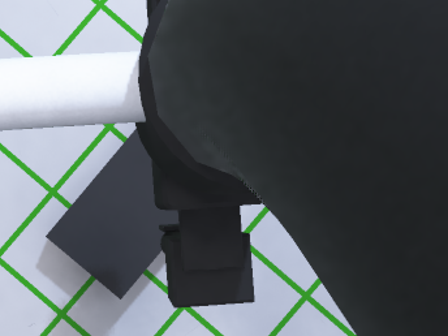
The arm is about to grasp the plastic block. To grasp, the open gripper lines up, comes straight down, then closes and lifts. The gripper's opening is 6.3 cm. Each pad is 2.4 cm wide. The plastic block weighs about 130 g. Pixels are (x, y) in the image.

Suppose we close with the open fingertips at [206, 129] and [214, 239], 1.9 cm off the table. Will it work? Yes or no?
No
